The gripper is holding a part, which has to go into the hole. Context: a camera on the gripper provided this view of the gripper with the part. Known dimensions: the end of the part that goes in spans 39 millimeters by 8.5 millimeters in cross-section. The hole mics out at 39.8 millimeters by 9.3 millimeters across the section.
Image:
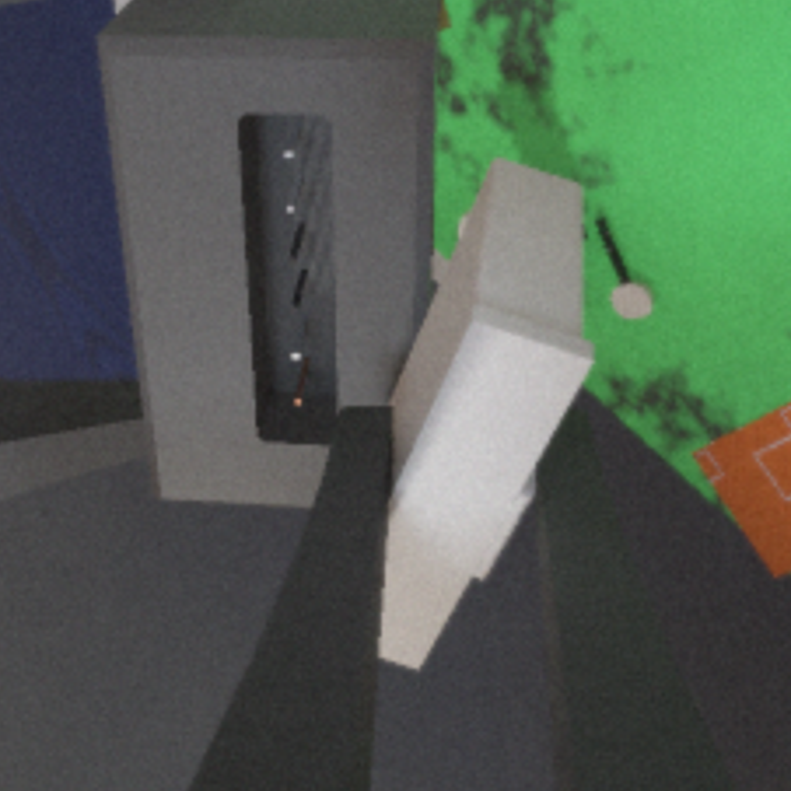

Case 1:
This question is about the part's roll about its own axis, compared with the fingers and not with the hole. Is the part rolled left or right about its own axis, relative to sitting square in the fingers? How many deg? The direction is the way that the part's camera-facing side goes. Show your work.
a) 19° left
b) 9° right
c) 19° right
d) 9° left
Across its leading end, its midline runs from x=426, y=314 to x=507, y=341
Square in the fingers, that would run from x=424, y=325 to x=510, y=330
So it's rolled about 19° right
=> c
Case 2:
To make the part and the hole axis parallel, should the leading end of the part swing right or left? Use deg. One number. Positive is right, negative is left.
-4
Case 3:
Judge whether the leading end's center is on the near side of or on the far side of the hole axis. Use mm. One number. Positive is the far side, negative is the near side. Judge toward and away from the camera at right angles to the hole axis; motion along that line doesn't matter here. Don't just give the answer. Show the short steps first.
Leading end at x=467, y=327, hole at x=291, y=292
Gap along the axis ≈ 5.4 mm
Pushed straight in, it lands at x=467, y=300
Its miss has a component of 15.3 px to the near side
Scale that way ≈ 8.28 px/mm
Offset = 15.3 / 8.28 = 1.8 mm
=> -1.8
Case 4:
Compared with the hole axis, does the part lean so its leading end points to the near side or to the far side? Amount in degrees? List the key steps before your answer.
If it were straight, the part would be seen about 32° from end-on
It's seen about 39° from end-on
Its rear end leans 39 - 32 = 7° to the far side, so its leading end points to the near side
=> 7° to the near side
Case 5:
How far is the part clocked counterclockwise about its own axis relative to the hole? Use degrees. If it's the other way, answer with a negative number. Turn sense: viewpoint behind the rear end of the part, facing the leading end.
-17
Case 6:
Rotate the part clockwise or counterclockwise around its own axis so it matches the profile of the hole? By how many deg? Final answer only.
17° counterclockwise
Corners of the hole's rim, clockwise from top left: x=236, y=113, x=331, y=114, x=338, y=446, x=257, y=442
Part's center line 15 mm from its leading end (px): x=453, y=433
